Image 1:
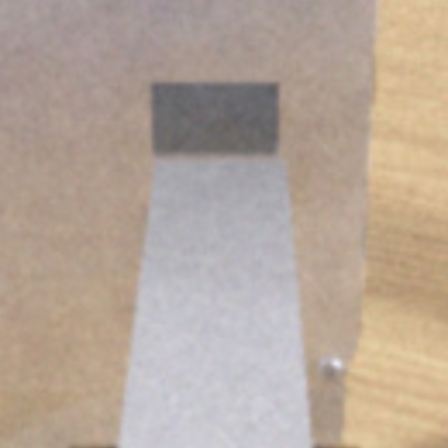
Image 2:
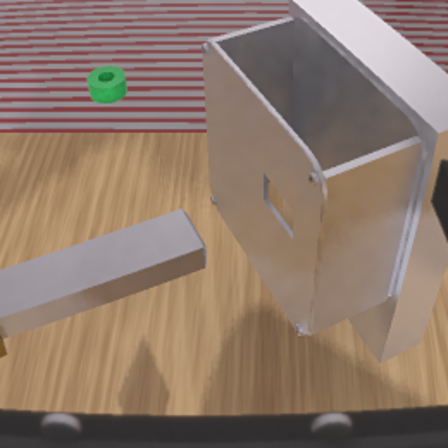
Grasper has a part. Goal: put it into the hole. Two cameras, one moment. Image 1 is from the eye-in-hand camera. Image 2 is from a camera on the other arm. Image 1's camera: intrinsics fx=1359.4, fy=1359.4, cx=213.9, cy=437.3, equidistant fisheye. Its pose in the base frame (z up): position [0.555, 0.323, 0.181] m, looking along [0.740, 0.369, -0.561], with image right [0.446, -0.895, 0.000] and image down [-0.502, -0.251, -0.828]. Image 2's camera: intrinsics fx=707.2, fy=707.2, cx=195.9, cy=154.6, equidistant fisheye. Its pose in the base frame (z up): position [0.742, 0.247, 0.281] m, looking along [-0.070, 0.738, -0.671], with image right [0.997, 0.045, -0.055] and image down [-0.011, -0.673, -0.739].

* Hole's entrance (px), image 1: [215, 119]
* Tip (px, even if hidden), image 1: [220, 191]
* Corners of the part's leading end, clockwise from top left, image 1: [163, 164], [277, 165], [276, 217], [164, 216]
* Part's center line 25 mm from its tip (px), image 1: [219, 264]
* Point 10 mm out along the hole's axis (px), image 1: [215, 141]
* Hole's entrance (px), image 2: [278, 205]
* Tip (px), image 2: [196, 237]
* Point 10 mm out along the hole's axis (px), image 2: [253, 215]
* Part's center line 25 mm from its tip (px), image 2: [128, 261]
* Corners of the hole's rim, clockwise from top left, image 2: [263, 173], [294, 212], [292, 239], [263, 199]
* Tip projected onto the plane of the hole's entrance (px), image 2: [279, 205]
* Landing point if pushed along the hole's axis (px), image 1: [219, 116]
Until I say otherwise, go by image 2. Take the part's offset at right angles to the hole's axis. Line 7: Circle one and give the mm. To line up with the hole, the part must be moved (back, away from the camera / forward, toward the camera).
Back, away from the camera, 1 mm
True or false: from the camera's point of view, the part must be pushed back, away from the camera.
True
